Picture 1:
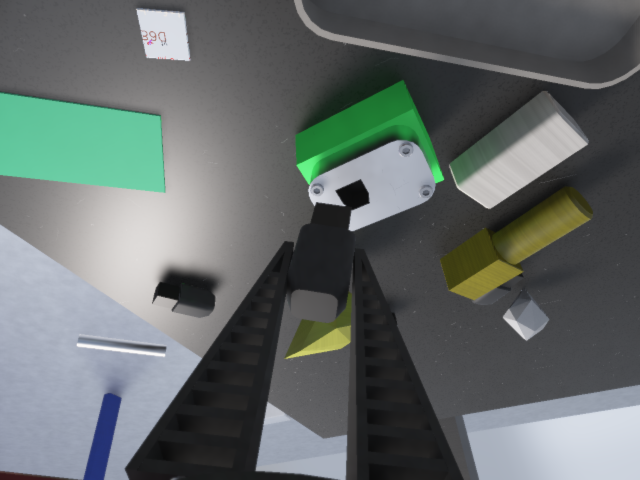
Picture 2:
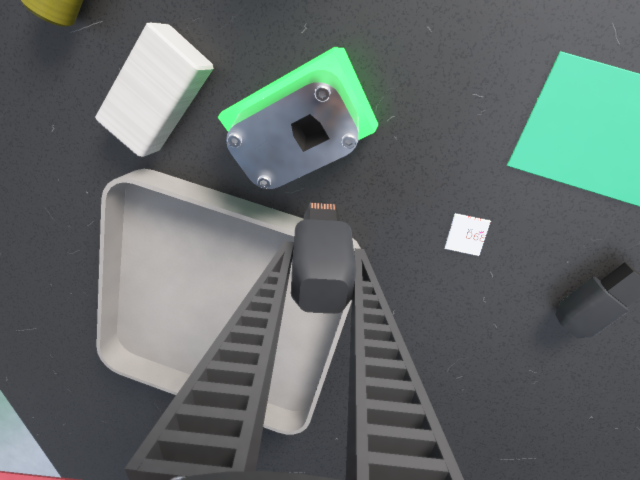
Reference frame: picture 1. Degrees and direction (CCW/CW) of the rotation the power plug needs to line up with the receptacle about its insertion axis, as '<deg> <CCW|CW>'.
34 CCW
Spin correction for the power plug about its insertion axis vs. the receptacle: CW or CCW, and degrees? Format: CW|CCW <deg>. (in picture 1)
CCW 34
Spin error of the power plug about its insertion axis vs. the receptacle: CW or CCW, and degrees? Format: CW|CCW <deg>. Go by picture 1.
CW 34
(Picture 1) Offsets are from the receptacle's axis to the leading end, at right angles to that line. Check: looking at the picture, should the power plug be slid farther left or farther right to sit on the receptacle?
Farther right
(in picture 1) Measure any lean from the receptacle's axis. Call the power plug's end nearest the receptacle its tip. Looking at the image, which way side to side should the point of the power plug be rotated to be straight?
Left
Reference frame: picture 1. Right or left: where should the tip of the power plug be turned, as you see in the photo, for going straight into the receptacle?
left
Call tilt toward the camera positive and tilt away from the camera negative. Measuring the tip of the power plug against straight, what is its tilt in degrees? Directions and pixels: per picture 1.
+3°
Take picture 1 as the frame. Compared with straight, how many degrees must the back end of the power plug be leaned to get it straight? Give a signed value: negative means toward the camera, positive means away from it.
-3°
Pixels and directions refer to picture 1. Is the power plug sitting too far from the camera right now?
No
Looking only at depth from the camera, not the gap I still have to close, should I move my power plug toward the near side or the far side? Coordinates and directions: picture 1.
Toward the far side.
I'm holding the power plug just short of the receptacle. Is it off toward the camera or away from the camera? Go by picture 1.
It's off toward the camera.
